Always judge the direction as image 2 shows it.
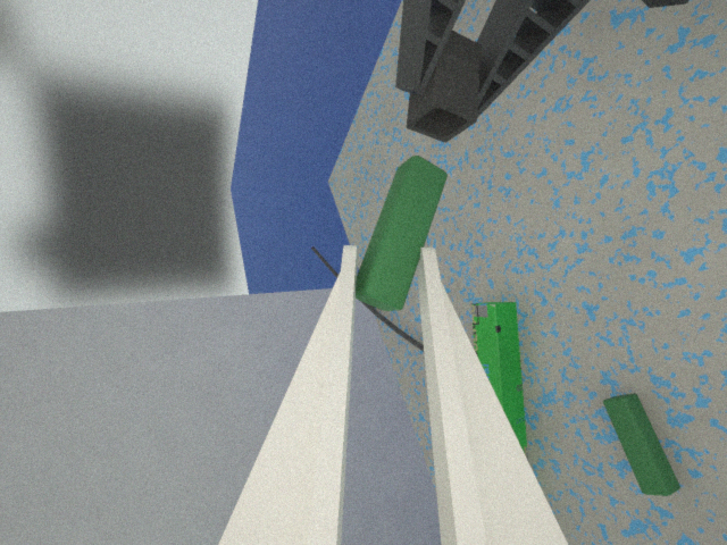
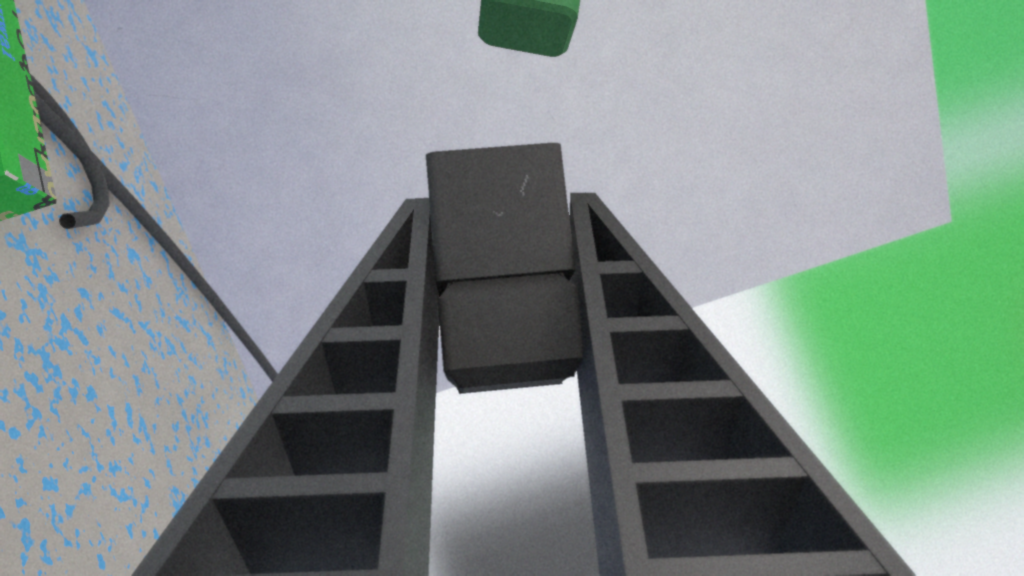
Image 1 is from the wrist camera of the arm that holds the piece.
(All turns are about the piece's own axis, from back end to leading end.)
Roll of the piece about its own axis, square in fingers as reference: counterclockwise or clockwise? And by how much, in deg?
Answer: 24° counterclockwise
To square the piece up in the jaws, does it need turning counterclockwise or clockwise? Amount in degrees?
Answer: 24° clockwise
